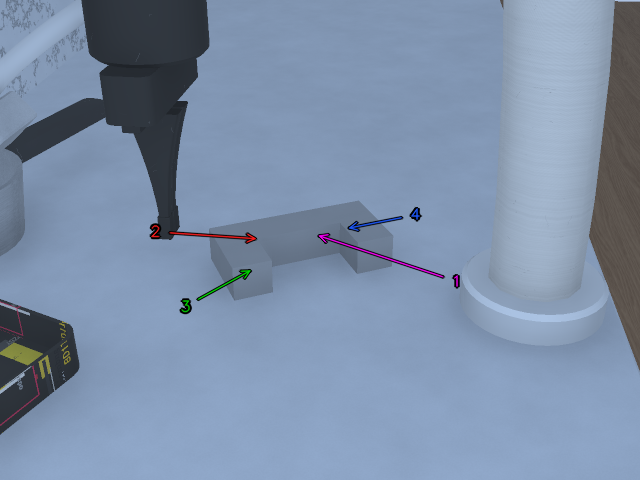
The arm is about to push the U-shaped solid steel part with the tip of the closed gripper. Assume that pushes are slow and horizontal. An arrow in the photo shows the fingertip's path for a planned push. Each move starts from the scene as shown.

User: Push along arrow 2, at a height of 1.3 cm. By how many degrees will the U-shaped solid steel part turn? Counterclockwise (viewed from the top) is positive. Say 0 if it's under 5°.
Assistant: 13

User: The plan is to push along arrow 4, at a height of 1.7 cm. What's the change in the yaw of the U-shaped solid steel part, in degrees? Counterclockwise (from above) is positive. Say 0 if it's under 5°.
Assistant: 0
